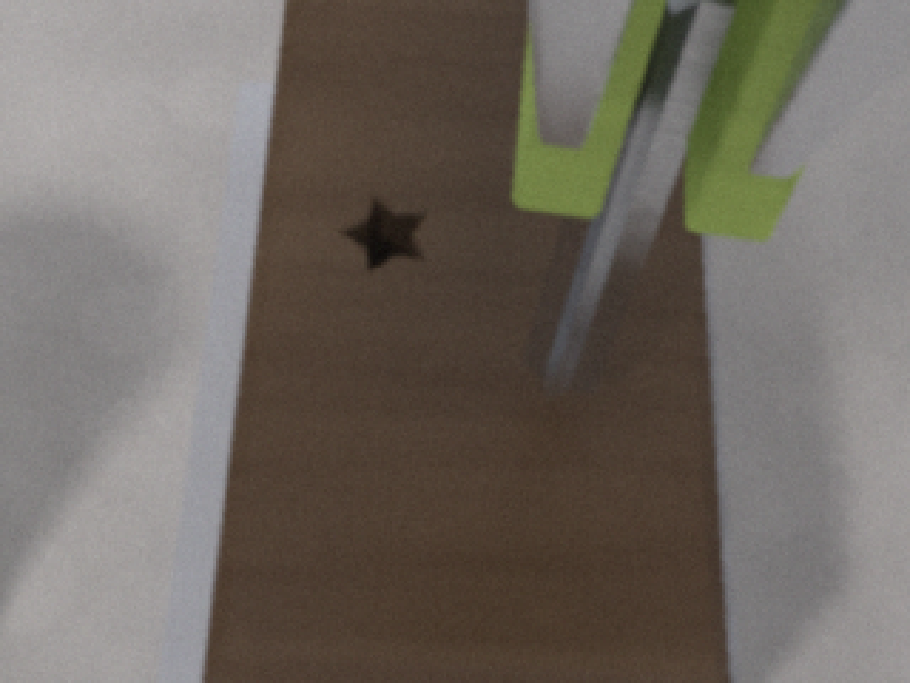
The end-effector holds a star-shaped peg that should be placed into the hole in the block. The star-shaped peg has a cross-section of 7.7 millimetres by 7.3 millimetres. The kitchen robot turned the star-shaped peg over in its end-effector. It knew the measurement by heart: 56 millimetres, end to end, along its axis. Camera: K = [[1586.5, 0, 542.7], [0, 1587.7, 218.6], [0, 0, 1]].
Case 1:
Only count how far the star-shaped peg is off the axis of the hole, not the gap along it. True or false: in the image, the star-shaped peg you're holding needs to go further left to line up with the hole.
True
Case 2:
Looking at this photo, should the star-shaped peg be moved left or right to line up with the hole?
It should be moved left.
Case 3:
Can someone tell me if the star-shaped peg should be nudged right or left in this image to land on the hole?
It should be nudged left.
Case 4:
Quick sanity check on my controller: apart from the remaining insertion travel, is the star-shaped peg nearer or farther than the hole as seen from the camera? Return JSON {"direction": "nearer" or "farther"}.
{"direction": "nearer"}
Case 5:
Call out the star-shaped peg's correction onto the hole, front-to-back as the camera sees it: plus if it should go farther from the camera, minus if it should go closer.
+17 mm
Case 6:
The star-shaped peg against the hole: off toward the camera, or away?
toward the camera
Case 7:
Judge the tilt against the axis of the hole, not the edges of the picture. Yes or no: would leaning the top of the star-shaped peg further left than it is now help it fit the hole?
yes
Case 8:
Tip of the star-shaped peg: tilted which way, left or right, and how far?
2° to the left
